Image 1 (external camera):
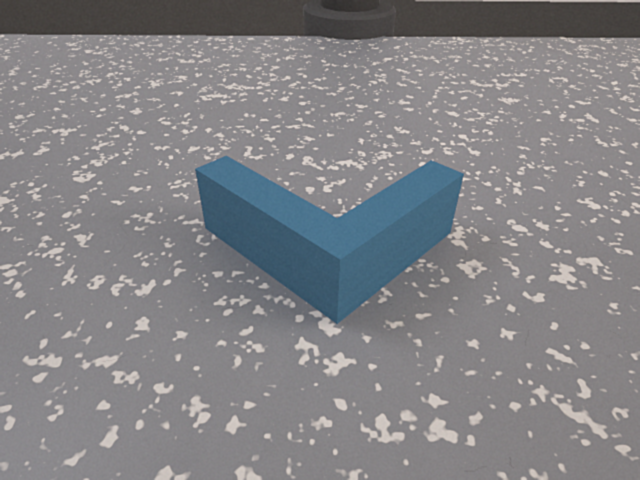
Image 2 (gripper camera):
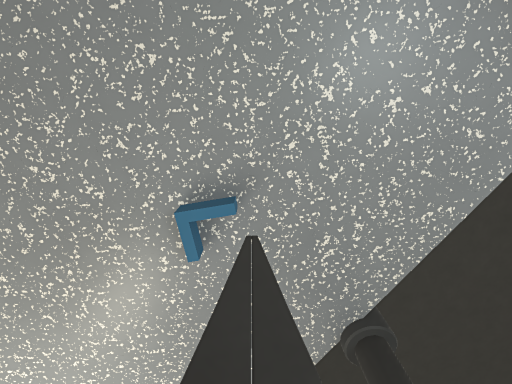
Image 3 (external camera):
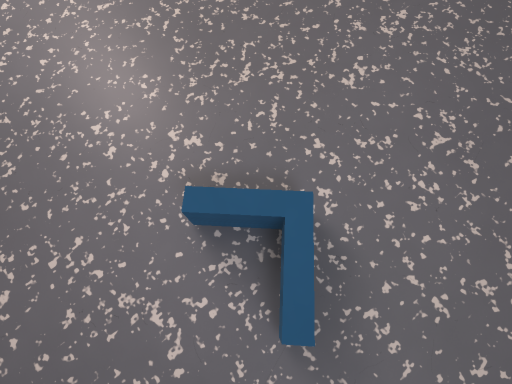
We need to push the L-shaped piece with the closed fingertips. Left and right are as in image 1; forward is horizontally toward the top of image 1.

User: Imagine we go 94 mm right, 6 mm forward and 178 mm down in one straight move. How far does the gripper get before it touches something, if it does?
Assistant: All the way
